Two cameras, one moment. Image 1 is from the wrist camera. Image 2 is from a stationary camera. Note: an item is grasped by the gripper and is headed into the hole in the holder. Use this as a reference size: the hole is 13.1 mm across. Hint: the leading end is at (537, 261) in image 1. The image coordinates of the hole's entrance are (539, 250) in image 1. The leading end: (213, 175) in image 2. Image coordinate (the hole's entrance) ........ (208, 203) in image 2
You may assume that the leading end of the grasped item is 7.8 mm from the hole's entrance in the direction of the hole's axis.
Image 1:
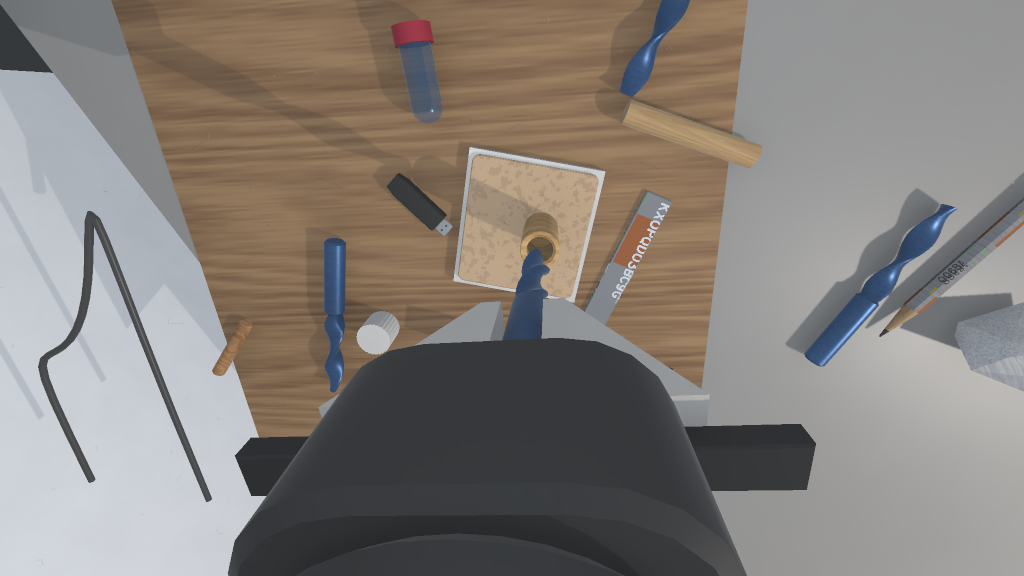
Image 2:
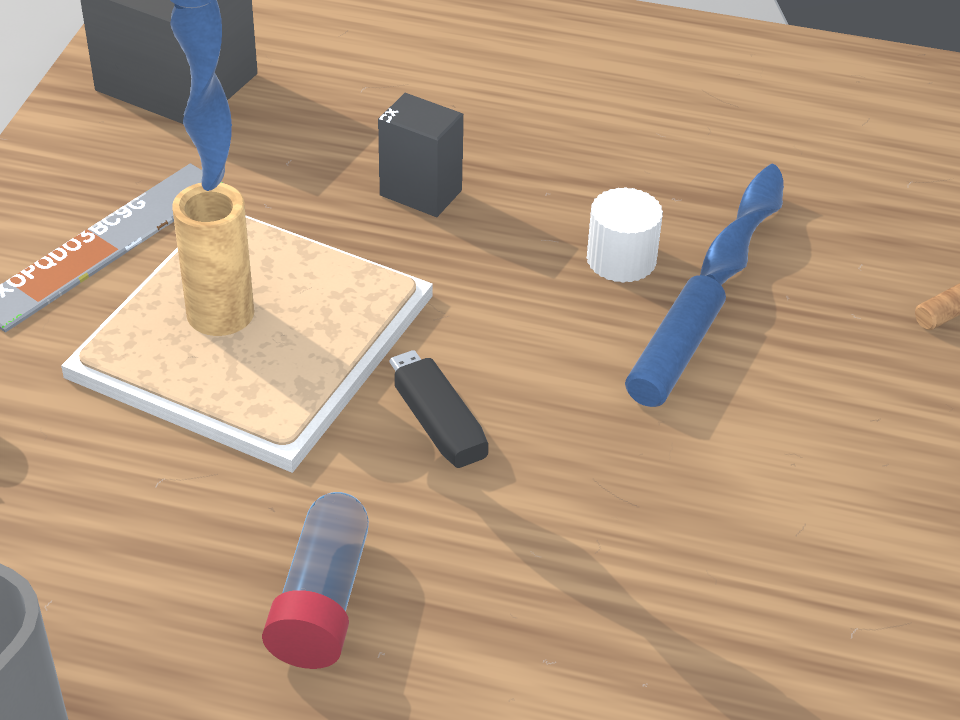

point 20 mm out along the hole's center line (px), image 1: (539, 264)
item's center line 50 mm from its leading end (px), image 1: (531, 297)
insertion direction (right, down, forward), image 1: [0.07, -0.38, 0.92]
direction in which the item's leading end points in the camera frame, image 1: [0.10, -0.33, 0.94]
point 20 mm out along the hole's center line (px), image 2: (201, 144)
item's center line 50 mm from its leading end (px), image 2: (196, 24)
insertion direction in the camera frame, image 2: [-0.02, 0.71, 0.70]
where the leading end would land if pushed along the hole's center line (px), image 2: (215, 198)
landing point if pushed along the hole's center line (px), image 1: (537, 255)
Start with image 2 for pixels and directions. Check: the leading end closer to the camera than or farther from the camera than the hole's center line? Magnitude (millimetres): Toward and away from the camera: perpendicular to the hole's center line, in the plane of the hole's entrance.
farther, 1.9 mm
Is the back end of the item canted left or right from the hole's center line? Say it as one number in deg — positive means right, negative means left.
0
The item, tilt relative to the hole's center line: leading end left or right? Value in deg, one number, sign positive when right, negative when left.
0
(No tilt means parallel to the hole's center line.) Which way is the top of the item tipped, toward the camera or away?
toward
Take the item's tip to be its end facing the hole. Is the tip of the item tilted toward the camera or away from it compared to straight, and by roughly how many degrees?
Away from the camera, 4°
